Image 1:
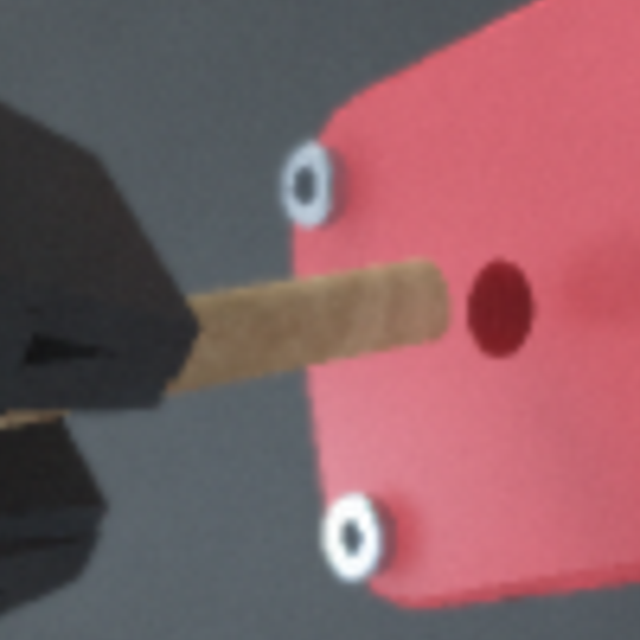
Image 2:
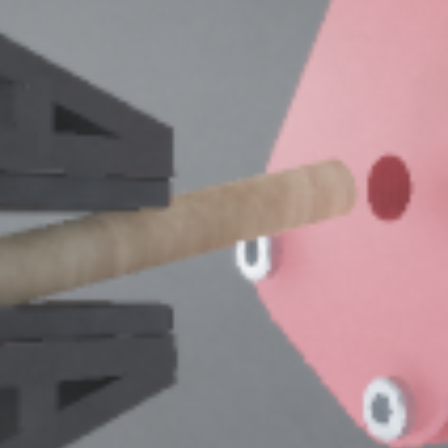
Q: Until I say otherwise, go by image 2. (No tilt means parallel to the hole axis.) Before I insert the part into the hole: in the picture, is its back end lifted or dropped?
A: Dropped
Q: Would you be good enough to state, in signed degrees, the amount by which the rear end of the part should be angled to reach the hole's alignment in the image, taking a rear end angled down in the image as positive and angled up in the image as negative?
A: -12°
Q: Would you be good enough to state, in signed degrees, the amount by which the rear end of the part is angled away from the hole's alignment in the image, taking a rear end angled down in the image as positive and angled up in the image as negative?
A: +12°
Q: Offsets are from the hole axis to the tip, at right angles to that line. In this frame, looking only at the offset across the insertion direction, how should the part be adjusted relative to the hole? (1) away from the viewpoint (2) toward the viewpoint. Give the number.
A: 2
